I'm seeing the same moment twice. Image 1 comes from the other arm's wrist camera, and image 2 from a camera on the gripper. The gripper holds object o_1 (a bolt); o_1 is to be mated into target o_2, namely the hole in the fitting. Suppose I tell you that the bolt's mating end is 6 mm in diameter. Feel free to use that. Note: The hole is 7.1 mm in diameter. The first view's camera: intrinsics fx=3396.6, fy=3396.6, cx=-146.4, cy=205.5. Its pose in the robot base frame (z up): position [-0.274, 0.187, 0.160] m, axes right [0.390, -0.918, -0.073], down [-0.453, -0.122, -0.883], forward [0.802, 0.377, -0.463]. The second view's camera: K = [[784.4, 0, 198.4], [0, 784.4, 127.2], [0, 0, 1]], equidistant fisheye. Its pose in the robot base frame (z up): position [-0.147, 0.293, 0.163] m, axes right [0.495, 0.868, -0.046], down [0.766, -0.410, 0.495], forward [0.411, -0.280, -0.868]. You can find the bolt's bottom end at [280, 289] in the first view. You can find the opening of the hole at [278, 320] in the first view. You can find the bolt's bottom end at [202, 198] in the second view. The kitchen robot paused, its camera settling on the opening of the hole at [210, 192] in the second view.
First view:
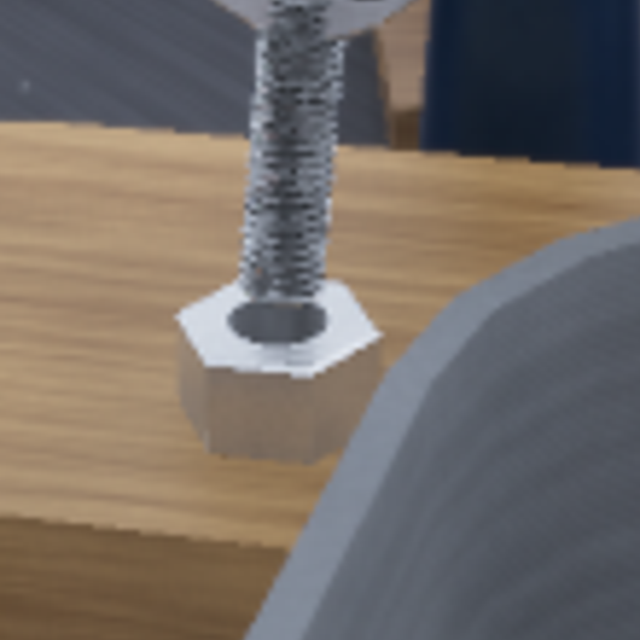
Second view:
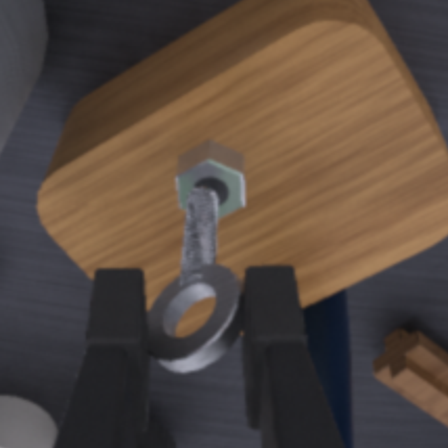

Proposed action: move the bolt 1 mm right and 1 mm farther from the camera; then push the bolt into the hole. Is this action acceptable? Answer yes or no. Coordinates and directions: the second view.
No. Swing the bolt's tail end 7° closer to the camera, pivoting on its tip. Then make that move, and slide it straight in.
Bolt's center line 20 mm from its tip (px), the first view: [303, 18]
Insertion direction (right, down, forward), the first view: [0.07, 0.88, 0.46]
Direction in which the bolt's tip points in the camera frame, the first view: [-0.02, 0.92, 0.40]
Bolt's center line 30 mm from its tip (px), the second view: [194, 323]
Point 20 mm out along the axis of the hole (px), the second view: [206, 258]
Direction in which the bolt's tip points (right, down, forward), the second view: [0.04, -0.60, 0.80]
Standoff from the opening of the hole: 3 mm
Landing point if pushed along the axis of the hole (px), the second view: [203, 188]
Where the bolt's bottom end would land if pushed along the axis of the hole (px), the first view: [281, 332]
